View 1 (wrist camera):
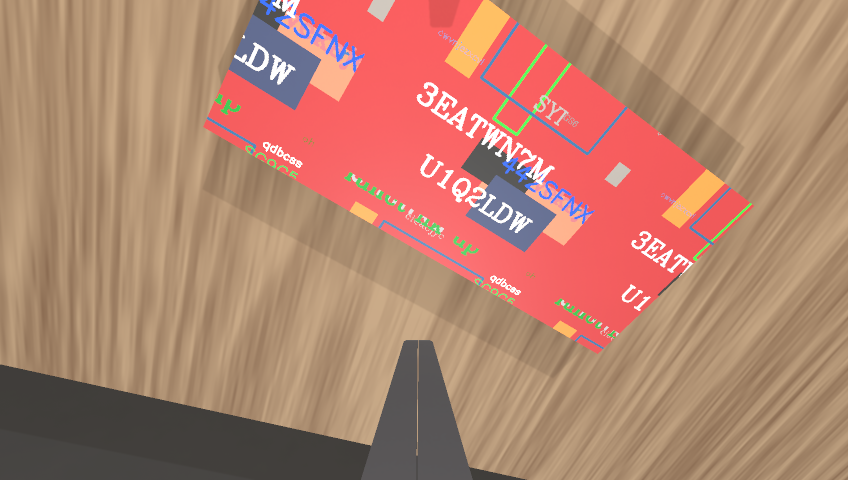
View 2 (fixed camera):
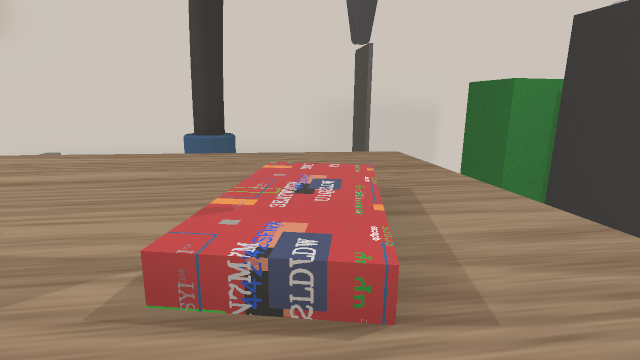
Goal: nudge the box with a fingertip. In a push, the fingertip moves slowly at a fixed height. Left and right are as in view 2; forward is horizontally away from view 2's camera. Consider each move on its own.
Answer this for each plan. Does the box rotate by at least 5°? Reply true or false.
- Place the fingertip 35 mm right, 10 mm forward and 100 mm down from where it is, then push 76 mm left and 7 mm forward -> false
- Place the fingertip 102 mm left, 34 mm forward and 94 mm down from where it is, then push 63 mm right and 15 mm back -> false
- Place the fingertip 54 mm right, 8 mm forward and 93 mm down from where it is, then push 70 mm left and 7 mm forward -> false
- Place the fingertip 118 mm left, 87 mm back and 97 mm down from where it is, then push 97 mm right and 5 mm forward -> true
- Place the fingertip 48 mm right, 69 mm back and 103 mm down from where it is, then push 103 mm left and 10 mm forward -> true
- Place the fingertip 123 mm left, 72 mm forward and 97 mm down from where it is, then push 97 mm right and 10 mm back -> true
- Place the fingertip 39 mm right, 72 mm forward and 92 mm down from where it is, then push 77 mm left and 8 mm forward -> true
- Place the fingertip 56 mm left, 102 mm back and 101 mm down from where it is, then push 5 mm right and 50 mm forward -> false
